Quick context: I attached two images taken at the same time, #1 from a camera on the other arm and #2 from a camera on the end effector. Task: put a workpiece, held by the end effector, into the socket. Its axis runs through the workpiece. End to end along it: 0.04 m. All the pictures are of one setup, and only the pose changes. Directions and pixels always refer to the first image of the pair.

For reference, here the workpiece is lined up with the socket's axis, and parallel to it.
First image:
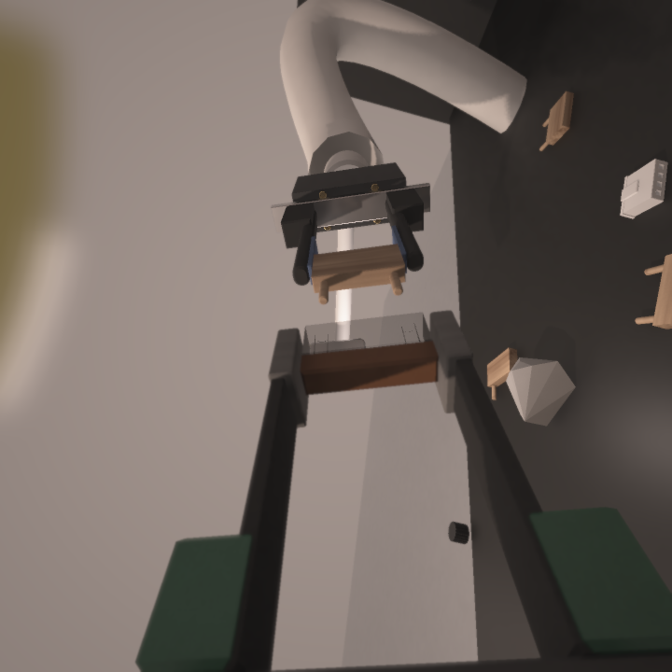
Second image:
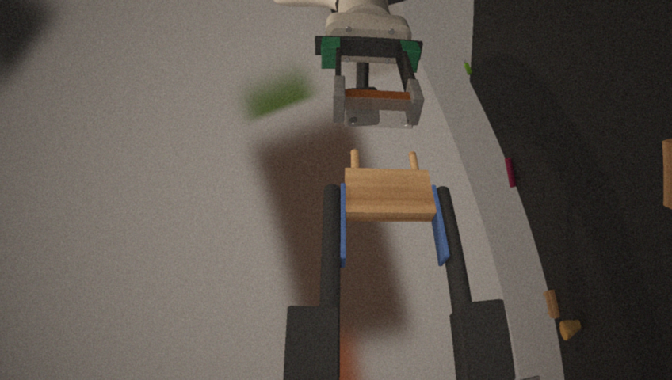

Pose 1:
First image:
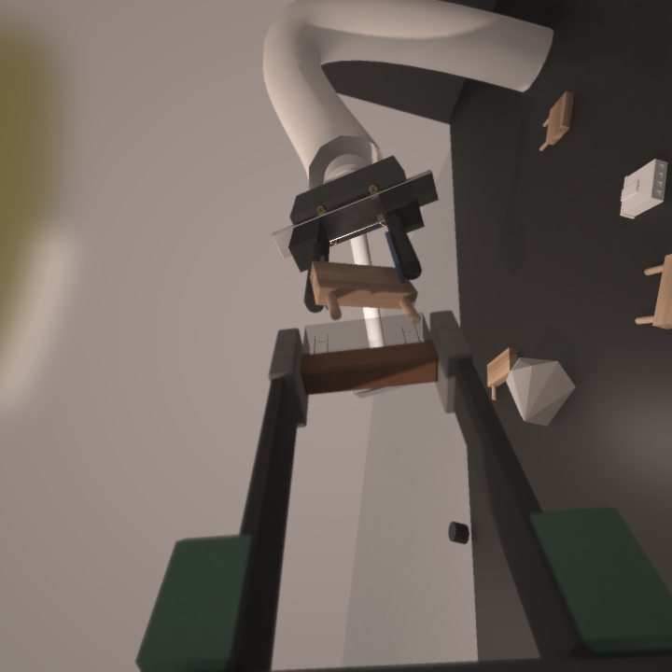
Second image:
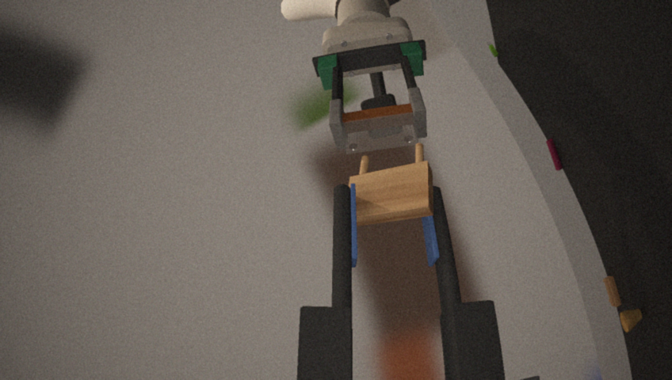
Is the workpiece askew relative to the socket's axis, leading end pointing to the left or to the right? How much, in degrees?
9° right
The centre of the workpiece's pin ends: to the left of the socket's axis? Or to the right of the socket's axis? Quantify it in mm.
5.0 mm right
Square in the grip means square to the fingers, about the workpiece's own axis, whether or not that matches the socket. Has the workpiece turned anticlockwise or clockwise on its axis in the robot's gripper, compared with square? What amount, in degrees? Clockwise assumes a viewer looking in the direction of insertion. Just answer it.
30° anticlockwise

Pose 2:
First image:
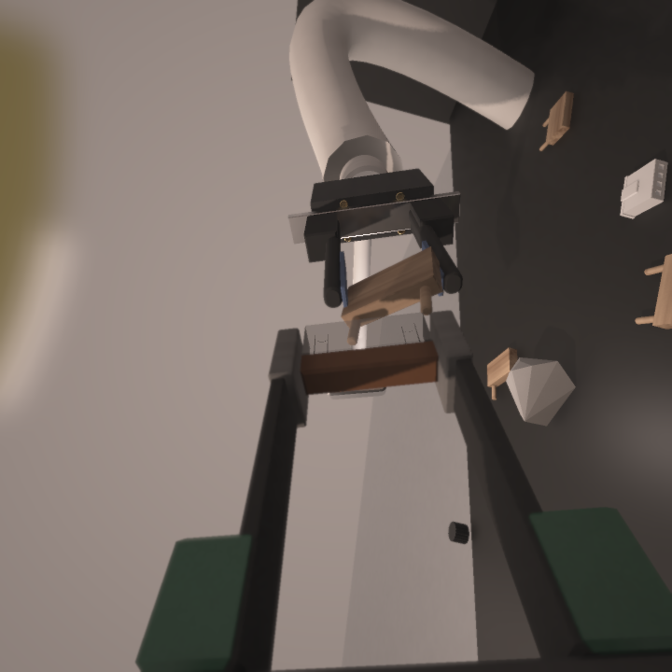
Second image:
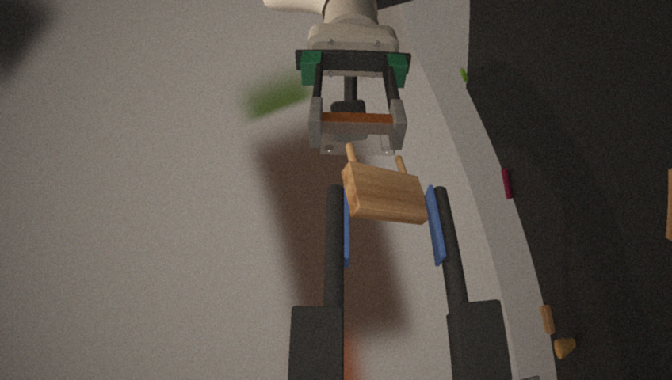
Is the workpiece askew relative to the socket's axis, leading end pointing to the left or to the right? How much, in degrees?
10° left
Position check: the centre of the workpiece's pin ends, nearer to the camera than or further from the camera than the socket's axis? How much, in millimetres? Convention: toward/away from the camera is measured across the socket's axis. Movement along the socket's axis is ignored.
3.0 mm further
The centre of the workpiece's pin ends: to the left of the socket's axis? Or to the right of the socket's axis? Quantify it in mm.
8.1 mm right
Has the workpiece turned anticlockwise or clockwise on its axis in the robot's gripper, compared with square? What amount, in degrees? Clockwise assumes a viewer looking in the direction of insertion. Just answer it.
26° clockwise

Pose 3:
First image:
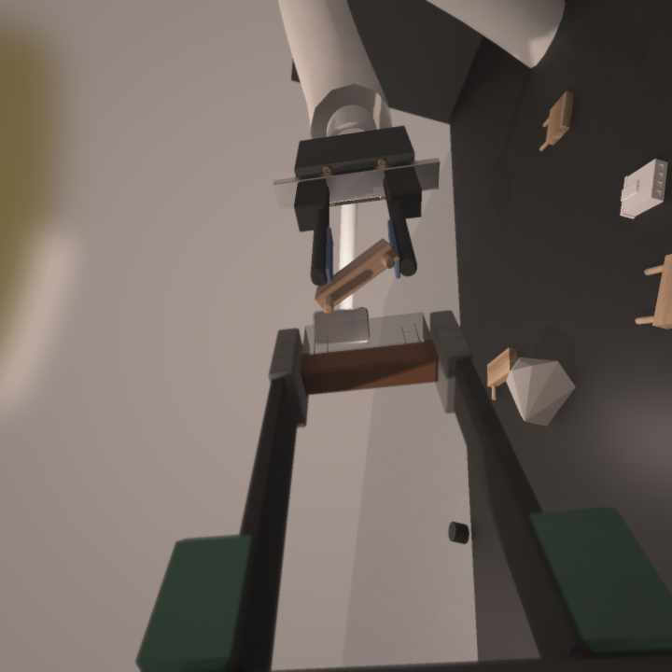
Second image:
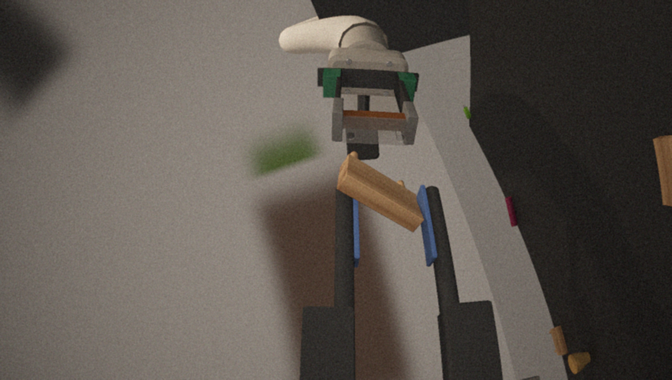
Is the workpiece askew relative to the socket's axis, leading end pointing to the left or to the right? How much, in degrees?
2° right
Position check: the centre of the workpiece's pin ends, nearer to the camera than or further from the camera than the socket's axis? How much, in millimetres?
3.6 mm nearer
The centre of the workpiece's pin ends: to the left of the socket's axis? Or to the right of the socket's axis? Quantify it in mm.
0.4 mm left
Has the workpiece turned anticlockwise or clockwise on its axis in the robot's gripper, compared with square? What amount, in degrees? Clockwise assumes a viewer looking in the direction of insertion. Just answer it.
30° clockwise
